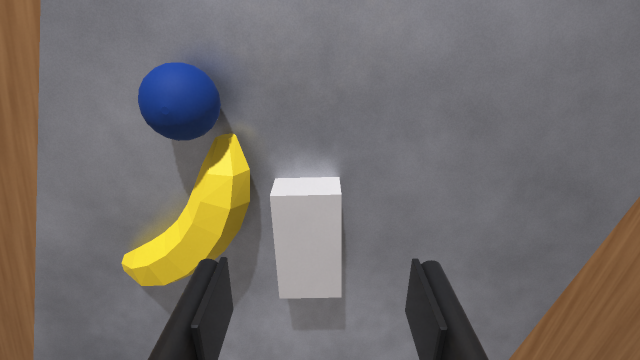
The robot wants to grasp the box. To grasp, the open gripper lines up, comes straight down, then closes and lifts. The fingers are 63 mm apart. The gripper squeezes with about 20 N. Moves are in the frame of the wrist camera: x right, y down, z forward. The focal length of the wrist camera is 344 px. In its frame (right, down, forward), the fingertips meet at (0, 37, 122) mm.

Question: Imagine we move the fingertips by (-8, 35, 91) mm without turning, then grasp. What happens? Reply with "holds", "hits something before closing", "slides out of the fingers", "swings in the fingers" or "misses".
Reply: holds

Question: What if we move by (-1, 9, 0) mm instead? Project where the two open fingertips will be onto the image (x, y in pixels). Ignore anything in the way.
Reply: (227, 309) and (404, 311)

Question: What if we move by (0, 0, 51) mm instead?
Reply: (257, 253) and (382, 254)

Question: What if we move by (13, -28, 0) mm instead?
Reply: (266, 204) and (443, 205)

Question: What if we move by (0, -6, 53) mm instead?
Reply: (257, 240) and (381, 241)

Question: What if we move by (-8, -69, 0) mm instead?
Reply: (208, 88) and (385, 89)

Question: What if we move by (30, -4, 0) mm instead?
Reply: (314, 273) and (491, 274)
